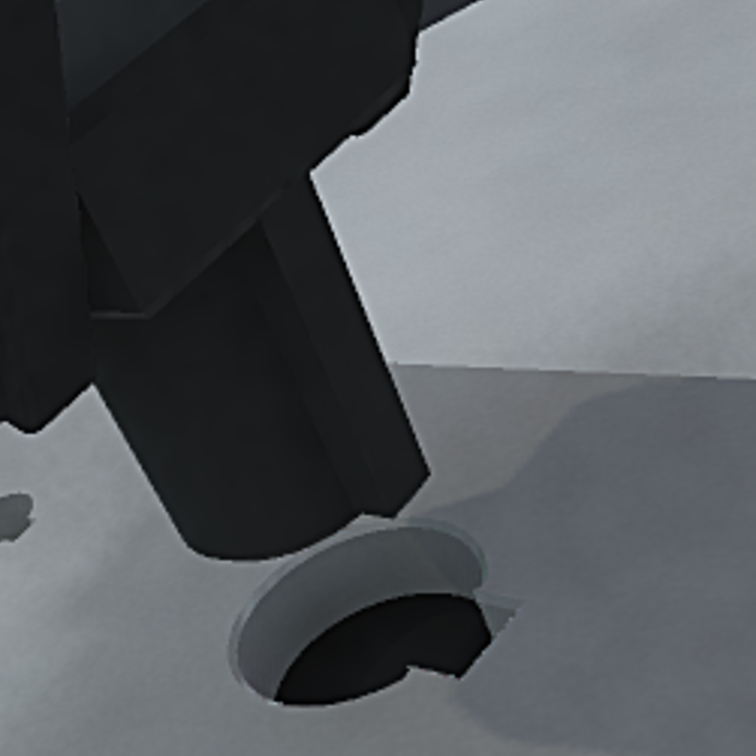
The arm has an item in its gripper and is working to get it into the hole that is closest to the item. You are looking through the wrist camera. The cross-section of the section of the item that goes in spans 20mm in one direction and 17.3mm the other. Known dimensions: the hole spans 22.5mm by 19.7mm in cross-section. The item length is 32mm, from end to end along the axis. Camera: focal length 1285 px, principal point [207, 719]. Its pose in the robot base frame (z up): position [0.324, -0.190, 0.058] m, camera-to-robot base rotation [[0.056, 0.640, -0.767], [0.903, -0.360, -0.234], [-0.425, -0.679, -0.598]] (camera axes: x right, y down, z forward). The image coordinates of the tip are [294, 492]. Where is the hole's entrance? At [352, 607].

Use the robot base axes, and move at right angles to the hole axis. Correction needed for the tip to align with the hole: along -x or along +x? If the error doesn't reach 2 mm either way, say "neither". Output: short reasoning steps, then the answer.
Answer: Move right ≈ 0.1 mm, along [-0.12, 0.99, 0.00]
Move farther from the camera ≈ -1.1 mm, along [-0.99, -0.12, 0.00]
x: 0.1 × -0.12 + -1.1 × -0.99 = 1.1 mm
Final answer: neither
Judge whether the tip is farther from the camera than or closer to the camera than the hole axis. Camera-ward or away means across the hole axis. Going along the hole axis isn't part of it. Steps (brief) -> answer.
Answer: Tip at [294, 492], hole at [352, 607]
Gap along the axis ≈ 10.4 mm
Pushed straight in, it lands at [347, 599]
Its miss has a component of 8.7 px farther from the camera
Scale that way ≈ 7.62 px/mm
Offset = 8.7 / 7.62 = 1.1 mm
Final answer: farther
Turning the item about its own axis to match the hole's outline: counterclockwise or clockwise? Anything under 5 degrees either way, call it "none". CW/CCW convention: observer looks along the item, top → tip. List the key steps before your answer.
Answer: Across its tip, its midline runs from [230, 559] to [356, 428]
Matched to the hole, that would run from [230, 559] to [356, 428]
So it's rolled about 0°
Final answer: none
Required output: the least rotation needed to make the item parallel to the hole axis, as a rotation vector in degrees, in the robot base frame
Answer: [0, 0, 0]
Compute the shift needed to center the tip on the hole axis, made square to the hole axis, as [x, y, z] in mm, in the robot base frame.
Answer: [1.1, 0.2, 0.0]
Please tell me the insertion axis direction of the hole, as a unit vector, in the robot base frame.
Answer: [0.00, 0.00, -1.00]
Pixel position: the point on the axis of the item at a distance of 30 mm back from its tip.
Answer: [94, 81]
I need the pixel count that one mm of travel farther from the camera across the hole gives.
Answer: 7.7
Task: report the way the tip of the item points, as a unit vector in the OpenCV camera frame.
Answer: [0.42, 0.68, 0.60]
